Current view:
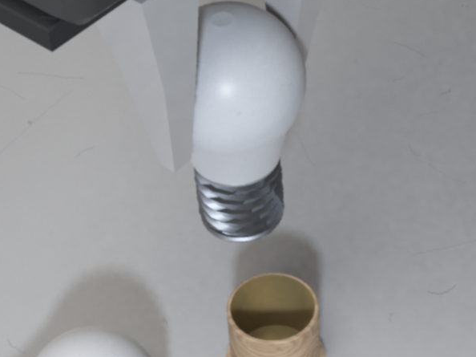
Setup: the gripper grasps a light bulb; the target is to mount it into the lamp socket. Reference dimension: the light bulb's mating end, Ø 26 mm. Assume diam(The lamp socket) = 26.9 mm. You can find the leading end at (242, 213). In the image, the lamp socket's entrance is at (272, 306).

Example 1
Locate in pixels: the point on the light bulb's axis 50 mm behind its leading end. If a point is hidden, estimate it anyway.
(229, 89)
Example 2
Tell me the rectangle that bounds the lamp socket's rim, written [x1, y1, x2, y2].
[230, 274, 314, 340]
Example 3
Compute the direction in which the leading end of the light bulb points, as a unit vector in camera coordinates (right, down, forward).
[0.07, 0.67, 0.74]
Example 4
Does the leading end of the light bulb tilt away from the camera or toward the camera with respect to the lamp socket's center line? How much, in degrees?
away, 1°
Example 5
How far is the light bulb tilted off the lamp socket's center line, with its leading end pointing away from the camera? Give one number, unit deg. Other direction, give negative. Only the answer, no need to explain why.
1
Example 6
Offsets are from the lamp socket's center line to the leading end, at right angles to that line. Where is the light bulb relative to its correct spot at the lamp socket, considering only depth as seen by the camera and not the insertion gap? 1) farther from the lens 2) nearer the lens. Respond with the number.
1
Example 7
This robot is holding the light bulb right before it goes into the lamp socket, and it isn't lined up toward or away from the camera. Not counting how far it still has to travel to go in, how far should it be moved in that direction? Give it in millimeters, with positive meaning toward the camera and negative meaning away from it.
+8.8 mm
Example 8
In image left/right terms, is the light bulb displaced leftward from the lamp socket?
Yes
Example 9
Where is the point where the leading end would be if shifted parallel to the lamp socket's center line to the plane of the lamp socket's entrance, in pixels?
(247, 287)
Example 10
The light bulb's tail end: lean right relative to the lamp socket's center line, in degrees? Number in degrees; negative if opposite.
-1
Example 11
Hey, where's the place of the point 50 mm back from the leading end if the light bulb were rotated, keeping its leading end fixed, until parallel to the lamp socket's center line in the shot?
(232, 86)
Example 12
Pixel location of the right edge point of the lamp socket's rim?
(314, 304)
